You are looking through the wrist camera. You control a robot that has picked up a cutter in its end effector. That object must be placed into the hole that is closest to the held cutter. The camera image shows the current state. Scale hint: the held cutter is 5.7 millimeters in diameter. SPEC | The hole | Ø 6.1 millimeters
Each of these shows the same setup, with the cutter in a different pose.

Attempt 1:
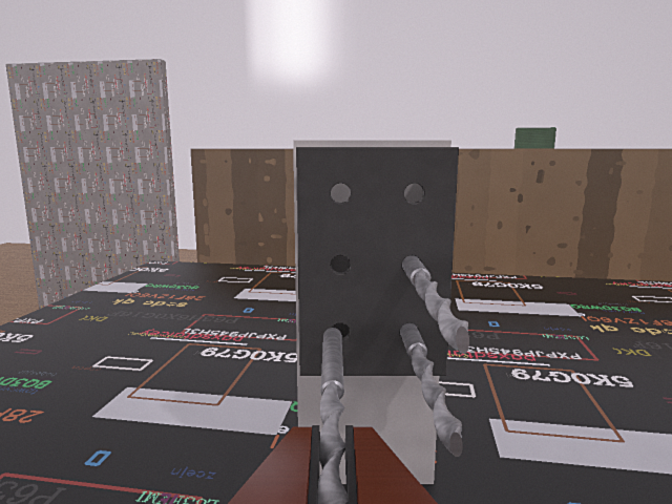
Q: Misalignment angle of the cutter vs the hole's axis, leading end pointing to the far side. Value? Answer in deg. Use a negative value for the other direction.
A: 0

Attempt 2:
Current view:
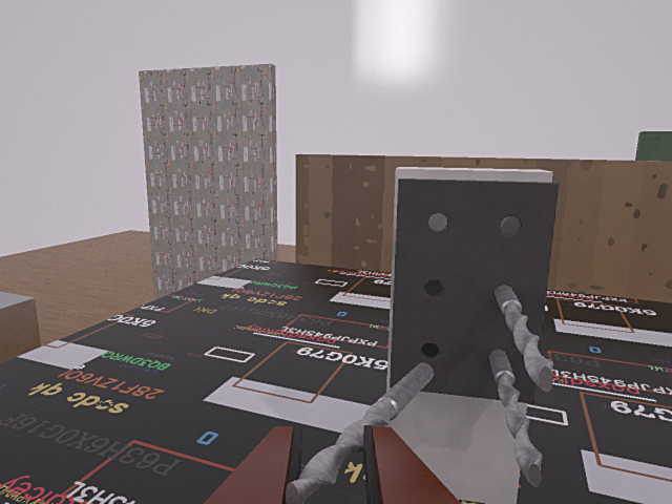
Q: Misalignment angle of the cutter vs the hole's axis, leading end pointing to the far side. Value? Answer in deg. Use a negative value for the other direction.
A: 10

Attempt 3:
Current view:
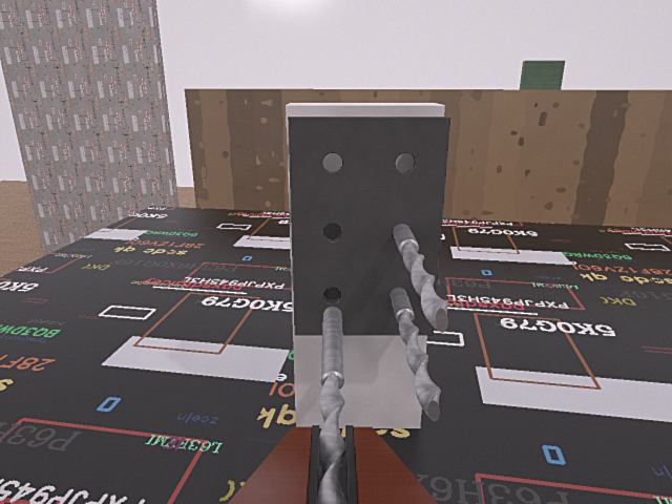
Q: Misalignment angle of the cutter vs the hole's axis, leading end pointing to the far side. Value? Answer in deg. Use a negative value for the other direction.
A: 0
